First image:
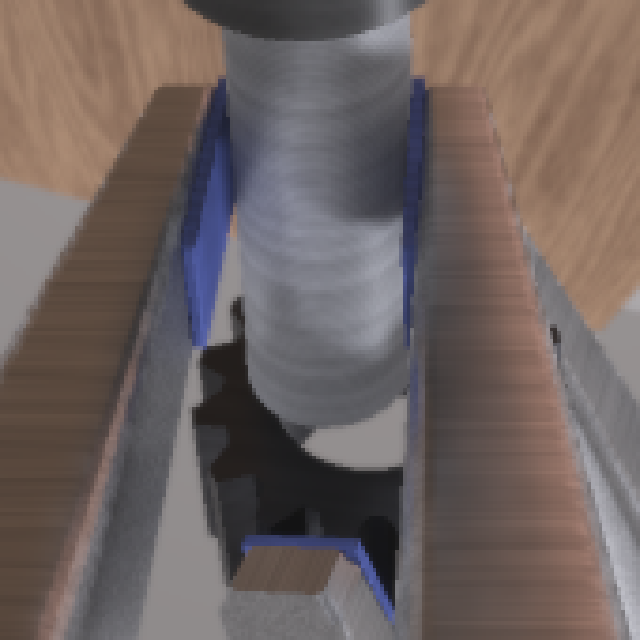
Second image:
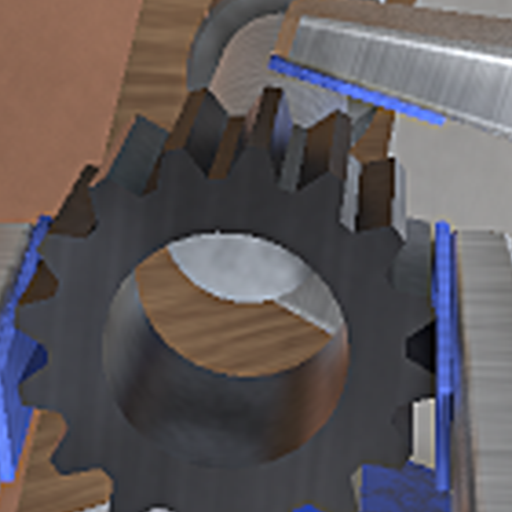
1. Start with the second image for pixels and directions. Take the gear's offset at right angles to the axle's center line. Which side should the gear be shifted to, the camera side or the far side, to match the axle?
The camera side, 3.8 mm.

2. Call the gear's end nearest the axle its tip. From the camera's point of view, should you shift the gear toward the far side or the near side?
The near side

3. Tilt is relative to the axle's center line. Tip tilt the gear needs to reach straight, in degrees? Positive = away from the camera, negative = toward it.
+2°

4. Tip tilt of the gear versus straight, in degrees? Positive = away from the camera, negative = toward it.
-2°

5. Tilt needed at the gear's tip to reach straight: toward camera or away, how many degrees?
Away, 2°
